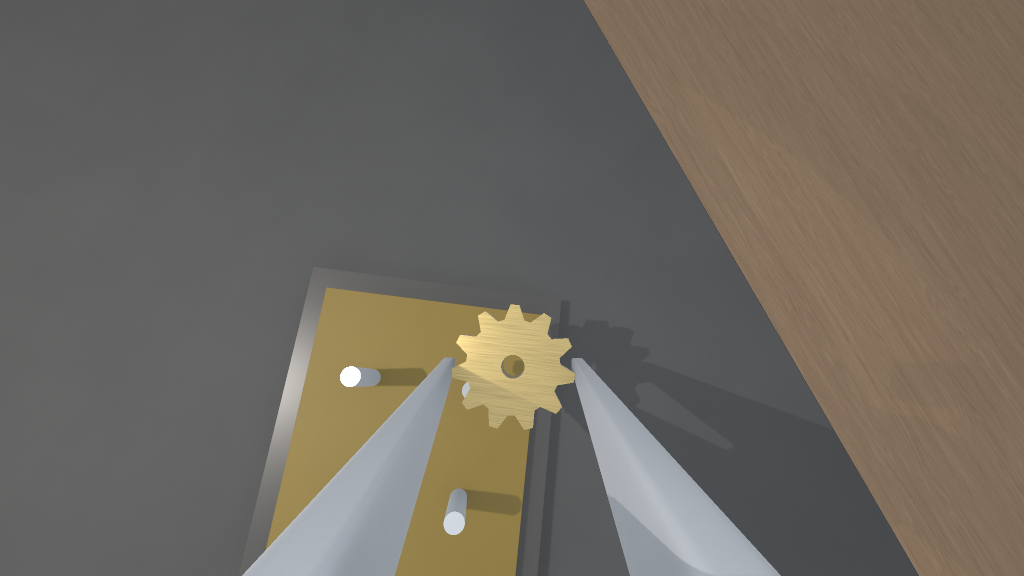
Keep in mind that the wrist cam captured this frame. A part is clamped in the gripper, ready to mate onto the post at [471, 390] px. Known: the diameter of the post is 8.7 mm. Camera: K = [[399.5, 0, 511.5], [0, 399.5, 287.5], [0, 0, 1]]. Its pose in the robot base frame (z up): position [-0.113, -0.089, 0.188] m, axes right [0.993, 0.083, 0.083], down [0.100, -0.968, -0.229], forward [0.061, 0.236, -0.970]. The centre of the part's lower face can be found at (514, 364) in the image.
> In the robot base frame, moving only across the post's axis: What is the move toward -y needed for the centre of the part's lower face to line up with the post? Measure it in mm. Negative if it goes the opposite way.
12.6
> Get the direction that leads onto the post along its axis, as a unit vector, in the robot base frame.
[0.00, 0.00, -1.00]
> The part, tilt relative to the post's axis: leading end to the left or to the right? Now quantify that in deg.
Right, 8°
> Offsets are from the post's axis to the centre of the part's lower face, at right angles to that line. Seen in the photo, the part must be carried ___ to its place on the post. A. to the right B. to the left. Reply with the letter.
B
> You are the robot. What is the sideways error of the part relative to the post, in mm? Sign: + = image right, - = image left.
+18.0 mm
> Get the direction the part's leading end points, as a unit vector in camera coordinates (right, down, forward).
[0.05, 0.11, 0.99]
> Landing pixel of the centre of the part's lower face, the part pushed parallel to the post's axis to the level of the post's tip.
(512, 365)
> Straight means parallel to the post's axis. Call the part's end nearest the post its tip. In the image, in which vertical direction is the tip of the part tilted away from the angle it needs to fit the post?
Up
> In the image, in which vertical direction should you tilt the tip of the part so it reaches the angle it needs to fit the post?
Down
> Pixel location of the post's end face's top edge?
(472, 380)
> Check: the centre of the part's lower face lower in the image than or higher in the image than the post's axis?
Higher
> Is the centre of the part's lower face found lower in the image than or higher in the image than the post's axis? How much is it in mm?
Higher, 11.1 mm
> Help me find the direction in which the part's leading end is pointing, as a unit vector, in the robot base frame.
[0.12, 0.13, -0.98]
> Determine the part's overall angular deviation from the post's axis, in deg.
10°
